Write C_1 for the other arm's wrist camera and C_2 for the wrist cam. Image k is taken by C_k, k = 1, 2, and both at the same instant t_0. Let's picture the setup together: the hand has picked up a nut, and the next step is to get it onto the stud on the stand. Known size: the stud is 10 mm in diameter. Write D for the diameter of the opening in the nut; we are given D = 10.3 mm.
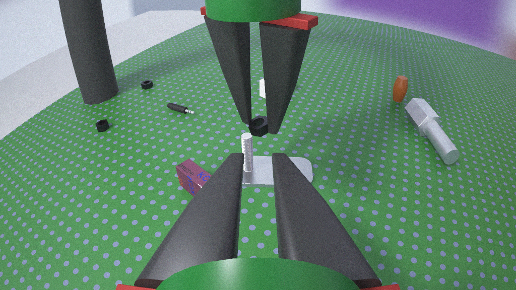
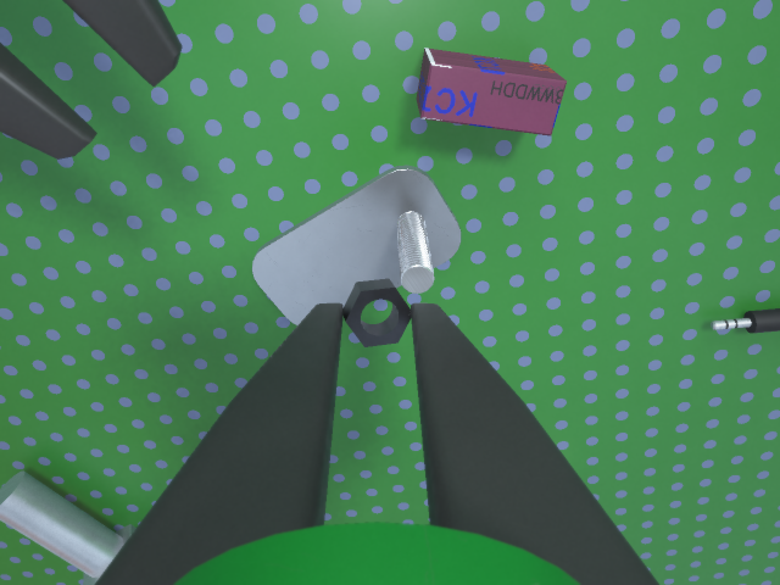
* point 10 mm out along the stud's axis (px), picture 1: (246, 125)
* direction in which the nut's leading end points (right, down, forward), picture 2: [-0.18, -0.30, 0.94]
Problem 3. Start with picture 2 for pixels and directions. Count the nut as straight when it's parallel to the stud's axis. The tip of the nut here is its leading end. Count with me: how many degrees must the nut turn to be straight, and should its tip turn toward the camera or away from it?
12.7 degrees, toward the camera.
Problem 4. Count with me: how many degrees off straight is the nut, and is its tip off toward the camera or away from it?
12.7 degrees, away from the camera.
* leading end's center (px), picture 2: (374, 307)
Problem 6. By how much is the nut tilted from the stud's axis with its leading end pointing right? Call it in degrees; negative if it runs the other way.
-11.2
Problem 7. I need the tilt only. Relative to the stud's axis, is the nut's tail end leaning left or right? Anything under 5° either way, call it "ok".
right
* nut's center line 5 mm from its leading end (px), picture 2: (377, 313)
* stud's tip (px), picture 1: (246, 135)
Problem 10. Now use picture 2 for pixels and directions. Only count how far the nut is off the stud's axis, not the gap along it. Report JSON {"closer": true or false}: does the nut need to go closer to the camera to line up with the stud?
{"closer": true}
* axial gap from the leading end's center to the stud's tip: 9 mm
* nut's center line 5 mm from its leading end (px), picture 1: (259, 125)
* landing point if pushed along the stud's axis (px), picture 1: (261, 138)
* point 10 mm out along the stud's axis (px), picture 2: (419, 298)
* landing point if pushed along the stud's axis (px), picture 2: (374, 290)
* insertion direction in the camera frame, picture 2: [0.00, -0.52, 0.85]
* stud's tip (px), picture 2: (417, 280)
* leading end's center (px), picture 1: (261, 130)
